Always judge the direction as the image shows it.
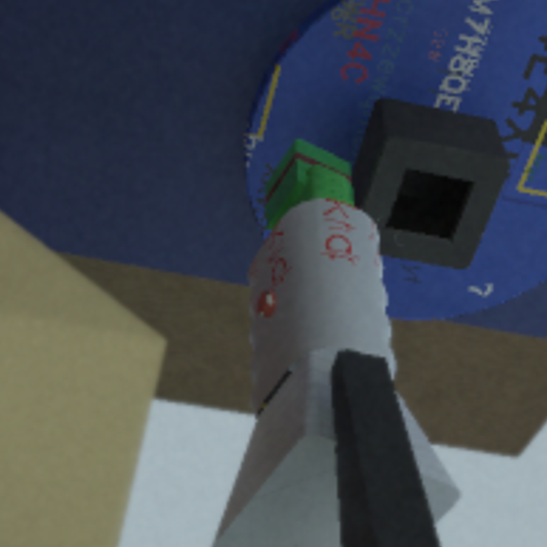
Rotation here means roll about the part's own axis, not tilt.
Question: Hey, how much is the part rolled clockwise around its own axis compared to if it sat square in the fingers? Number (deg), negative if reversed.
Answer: 15
